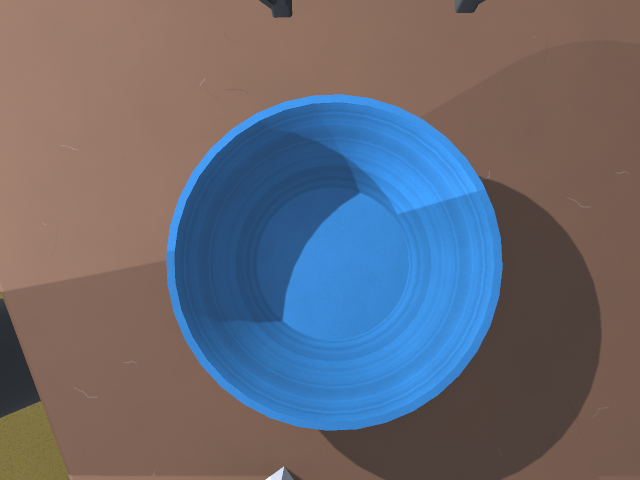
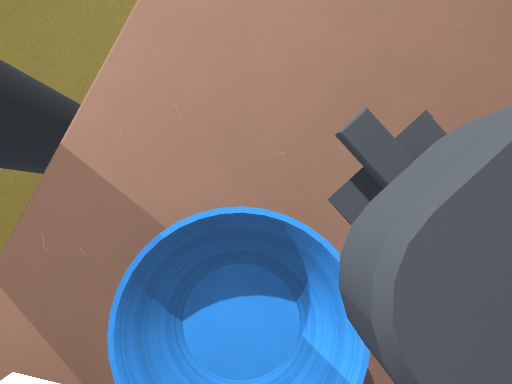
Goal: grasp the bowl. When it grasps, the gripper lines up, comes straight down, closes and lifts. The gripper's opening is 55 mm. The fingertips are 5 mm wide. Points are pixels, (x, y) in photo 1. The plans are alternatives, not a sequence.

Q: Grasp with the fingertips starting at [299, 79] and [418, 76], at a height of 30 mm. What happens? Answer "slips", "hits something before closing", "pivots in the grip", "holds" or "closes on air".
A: closes on air

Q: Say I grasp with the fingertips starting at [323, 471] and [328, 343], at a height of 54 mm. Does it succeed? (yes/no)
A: no
